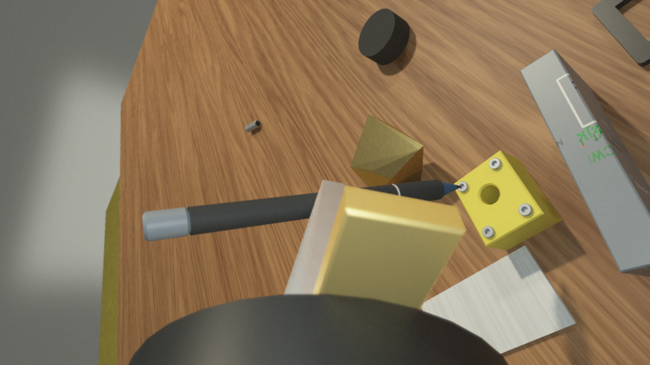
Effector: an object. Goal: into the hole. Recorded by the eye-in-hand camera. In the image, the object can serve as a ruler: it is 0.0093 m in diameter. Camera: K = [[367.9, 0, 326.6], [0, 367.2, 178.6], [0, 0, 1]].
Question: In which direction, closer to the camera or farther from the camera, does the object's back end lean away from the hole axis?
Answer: farther

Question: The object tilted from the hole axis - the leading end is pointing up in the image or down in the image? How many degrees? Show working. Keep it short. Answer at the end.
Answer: Leading end at (460,186)
50 mm back along its center line: (370,198)
If it were straight, that would be at (389,162)
The difference has a component of 40.6 px down in the image
At about 2.53 px/mm, that's 40.6 / 2.53 = 16.0 mm
Its back end leans asin(16.0 / 50) = 19° that way, so its leading end points up in the image
So: up, 19°

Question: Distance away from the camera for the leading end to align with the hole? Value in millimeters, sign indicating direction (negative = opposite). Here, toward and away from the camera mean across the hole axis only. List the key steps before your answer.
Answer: Leading end at (460,186), hole at (489,194)
Gap along the axis ≈ 30.7 mm
Pushed straight in, it lands at (492,197)
Its miss has a component of 4.1 px closer to the camera
Scale that way ≈ 1.84 px/mm
Offset = 4.1 / 1.84 = 2.2 mm
So: 2.2

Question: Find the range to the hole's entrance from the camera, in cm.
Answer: 21.0 cm

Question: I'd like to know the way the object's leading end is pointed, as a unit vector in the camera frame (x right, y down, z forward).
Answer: [0.89, -0.08, 0.45]
